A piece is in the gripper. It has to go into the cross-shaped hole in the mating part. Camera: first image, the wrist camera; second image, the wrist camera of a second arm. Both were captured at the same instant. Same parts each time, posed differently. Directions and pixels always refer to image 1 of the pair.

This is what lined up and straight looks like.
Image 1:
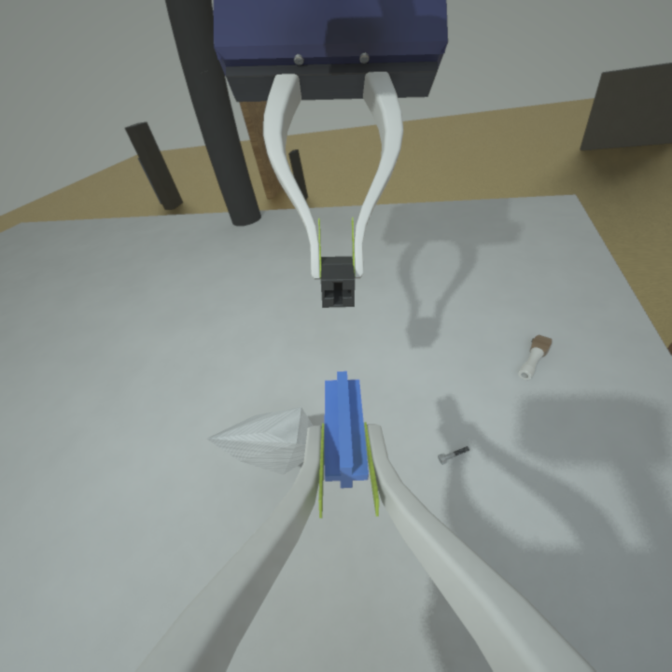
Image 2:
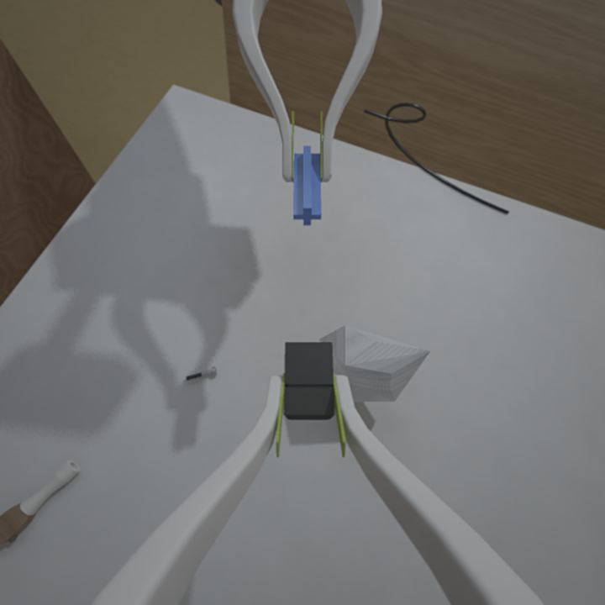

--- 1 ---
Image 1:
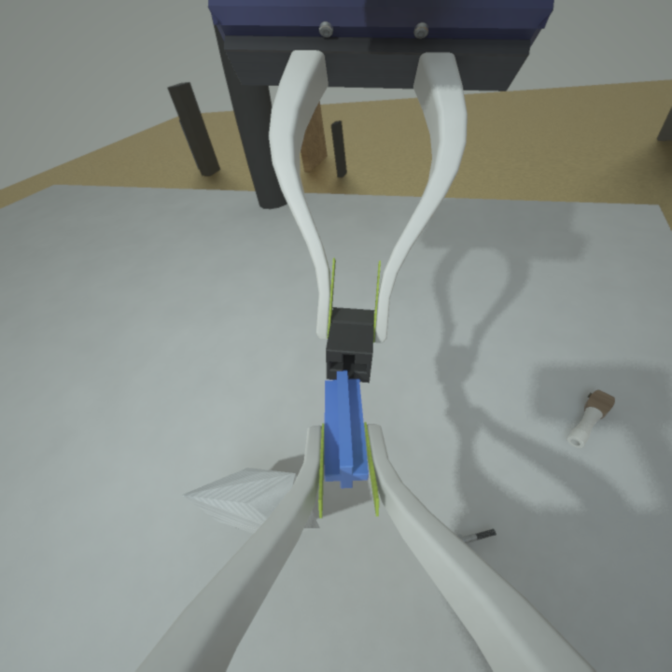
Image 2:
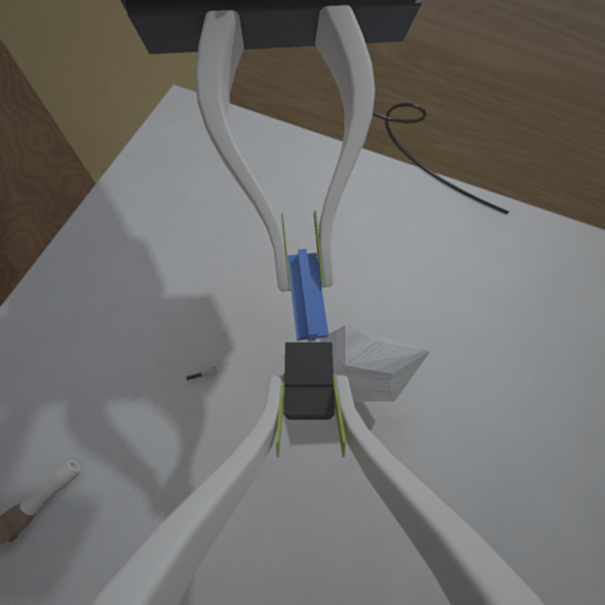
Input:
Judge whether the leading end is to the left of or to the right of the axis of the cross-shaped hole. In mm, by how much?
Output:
left, 2 mm

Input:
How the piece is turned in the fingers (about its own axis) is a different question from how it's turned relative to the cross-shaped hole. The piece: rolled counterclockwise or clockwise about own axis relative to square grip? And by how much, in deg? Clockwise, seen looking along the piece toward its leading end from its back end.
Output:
0°

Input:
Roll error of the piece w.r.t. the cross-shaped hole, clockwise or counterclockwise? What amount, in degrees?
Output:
counterclockwise, 2°

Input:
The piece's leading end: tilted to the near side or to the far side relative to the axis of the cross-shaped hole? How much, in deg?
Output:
far side, 4°
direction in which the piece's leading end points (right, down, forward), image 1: [-0.02, -0.65, 0.76]
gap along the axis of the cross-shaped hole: 4 mm

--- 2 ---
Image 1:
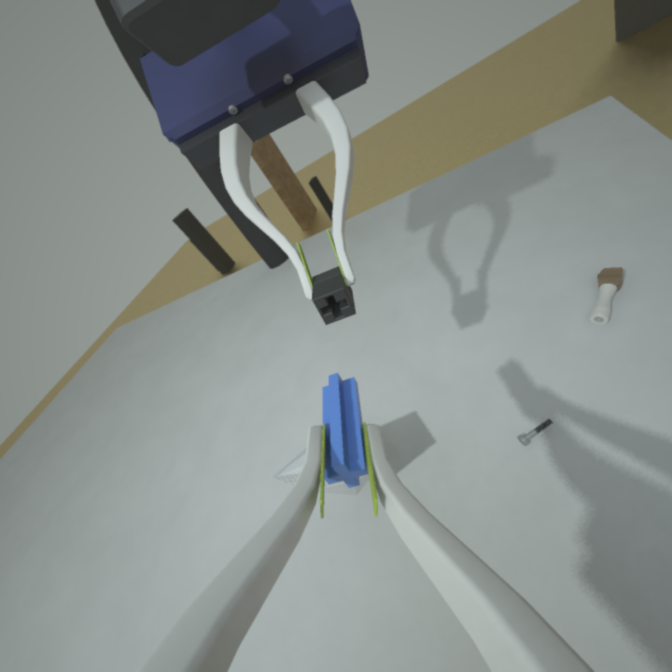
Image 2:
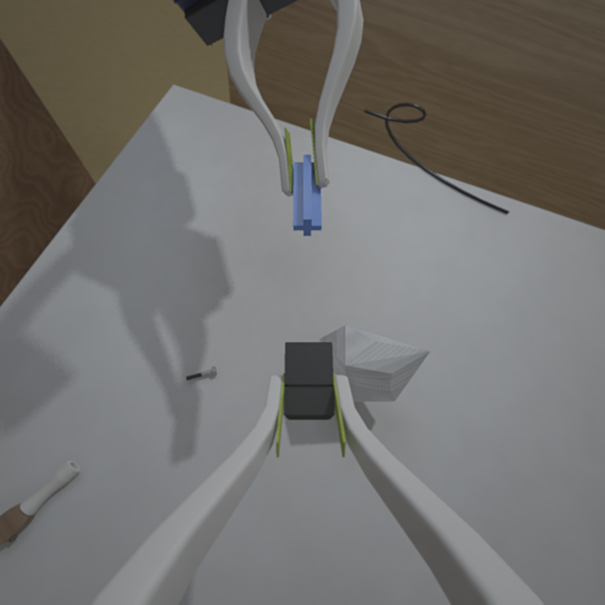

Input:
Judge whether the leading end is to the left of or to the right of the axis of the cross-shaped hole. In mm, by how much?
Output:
0 mm

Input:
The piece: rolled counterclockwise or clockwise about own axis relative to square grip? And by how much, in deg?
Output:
counterclockwise, 22°

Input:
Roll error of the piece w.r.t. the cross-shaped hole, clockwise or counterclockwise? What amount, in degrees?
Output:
0°

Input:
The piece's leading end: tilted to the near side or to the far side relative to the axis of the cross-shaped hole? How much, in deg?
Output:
0°
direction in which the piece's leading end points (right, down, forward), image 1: [-0.04, -0.61, 0.79]
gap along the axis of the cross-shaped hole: 55 mm

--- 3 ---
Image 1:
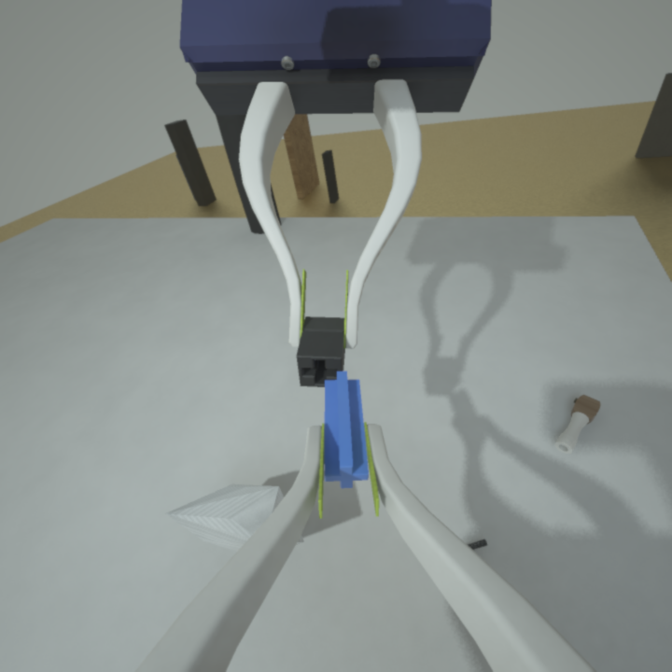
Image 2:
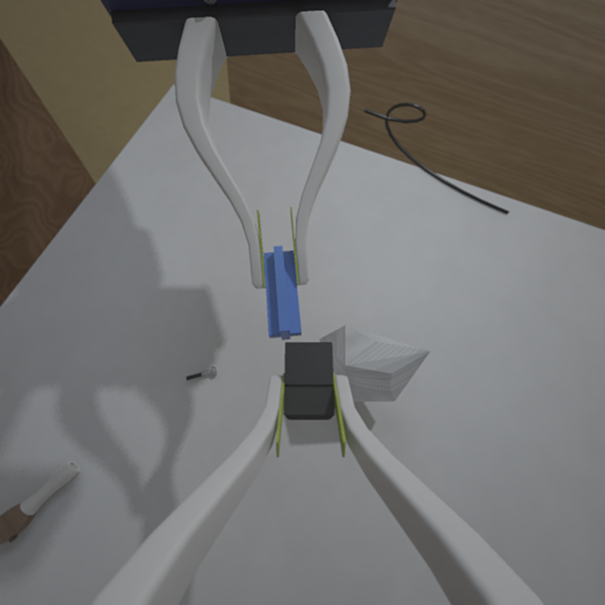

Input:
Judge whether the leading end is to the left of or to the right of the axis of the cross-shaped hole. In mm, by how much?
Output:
right, 9 mm

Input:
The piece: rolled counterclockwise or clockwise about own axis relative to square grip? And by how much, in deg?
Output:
0°

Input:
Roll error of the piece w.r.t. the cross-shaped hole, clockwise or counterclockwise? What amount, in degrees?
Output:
0°

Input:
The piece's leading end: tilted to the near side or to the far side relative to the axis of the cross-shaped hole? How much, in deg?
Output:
far side, 1°
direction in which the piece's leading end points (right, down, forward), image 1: [-0.02, -0.65, 0.76]
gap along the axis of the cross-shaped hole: 4 mm

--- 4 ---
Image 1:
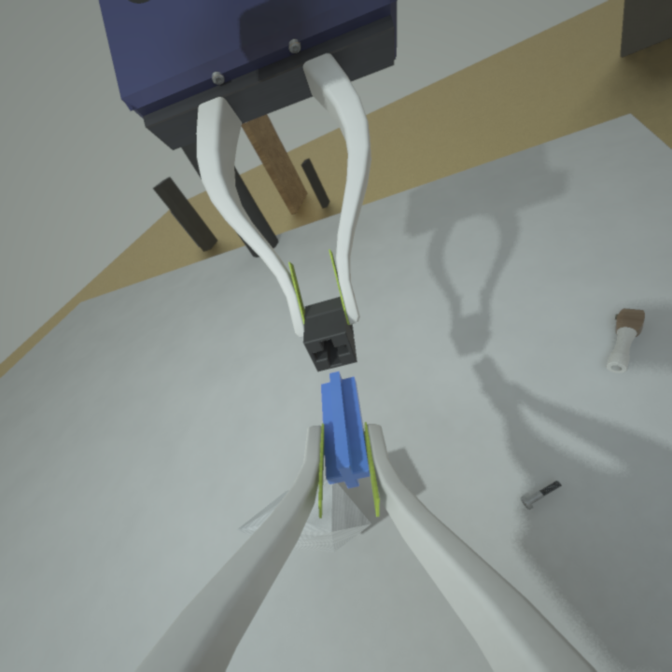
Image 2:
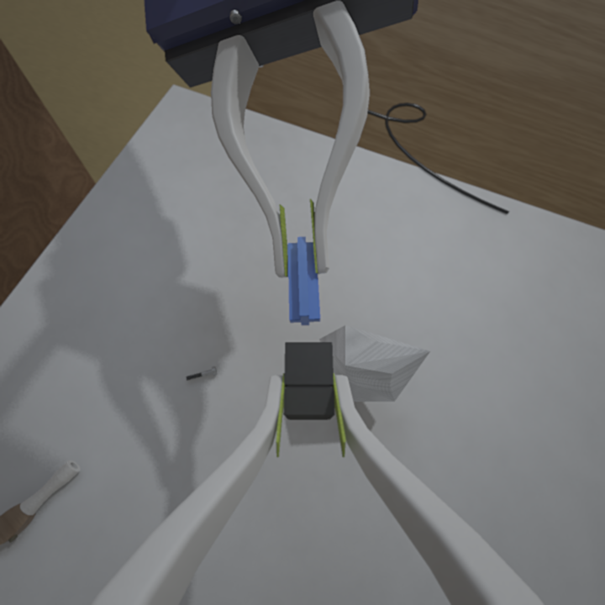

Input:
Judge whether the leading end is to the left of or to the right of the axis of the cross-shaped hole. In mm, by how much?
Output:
right, 2 mm

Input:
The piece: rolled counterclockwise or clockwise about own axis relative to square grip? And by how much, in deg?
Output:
counterclockwise, 14°

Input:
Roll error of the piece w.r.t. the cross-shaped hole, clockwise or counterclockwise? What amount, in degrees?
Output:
clockwise, 2°

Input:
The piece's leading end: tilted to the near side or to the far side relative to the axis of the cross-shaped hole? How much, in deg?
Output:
0°
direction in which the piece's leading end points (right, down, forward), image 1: [-0.07, -0.64, 0.76]
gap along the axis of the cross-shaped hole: 12 mm

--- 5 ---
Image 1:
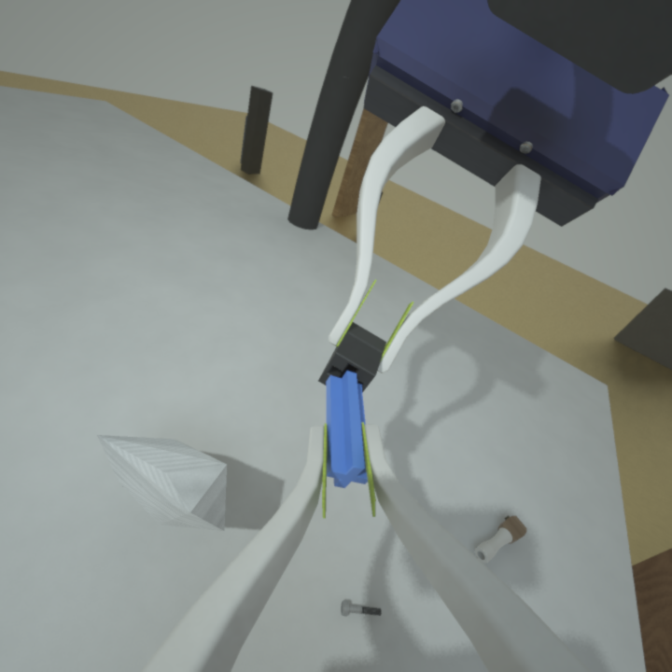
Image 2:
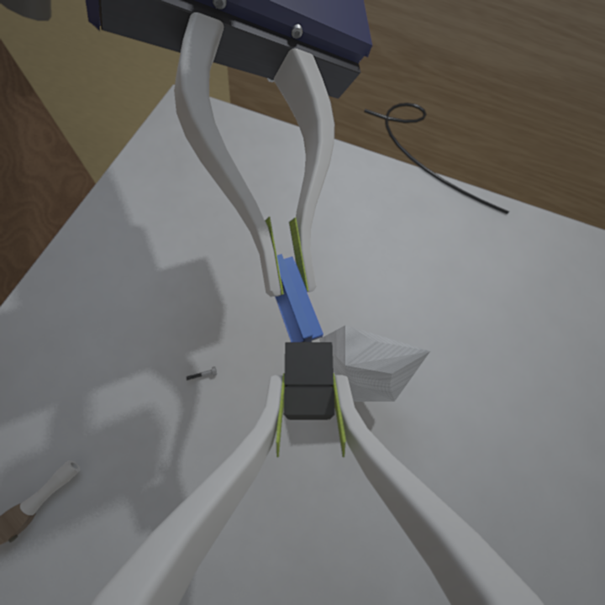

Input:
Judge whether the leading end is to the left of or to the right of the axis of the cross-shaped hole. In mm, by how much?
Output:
0 mm

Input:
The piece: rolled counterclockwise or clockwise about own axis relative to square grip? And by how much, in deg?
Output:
clockwise, 26°

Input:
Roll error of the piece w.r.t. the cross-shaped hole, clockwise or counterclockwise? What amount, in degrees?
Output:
0°

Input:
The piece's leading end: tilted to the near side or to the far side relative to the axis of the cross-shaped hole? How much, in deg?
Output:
near side, 4°
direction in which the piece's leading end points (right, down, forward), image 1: [-0.02, -0.65, 0.76]
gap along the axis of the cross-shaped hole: 2 mm
